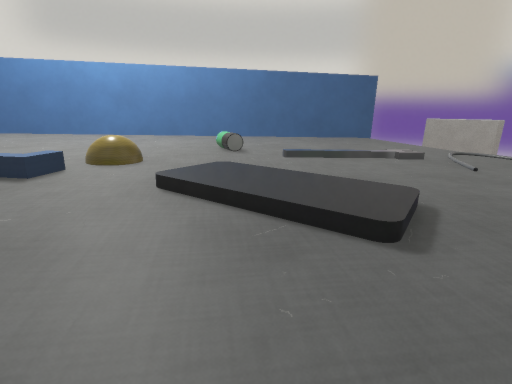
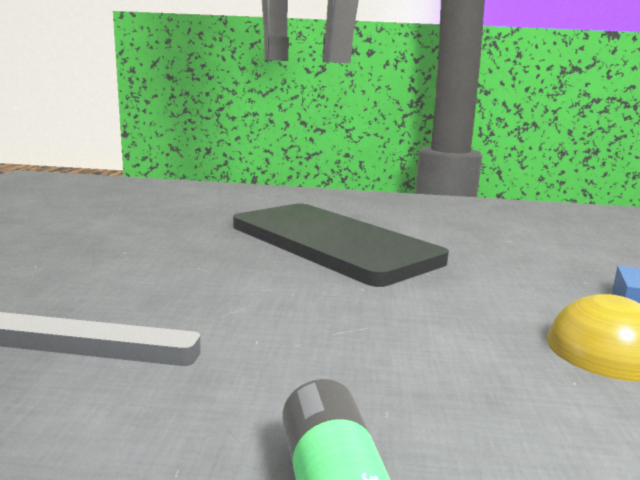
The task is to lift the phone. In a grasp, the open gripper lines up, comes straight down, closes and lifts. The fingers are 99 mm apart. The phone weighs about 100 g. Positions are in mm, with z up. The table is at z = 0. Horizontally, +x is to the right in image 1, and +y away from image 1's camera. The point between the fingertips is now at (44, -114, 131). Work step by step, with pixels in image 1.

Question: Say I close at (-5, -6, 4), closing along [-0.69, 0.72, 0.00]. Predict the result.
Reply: Open fingertips: (237, 175) and (349, 203)
Their height above the table: 4 mm
Way in: a finger hits the phone at (341, 198).
Answer: A finger hits the phone on the way in.
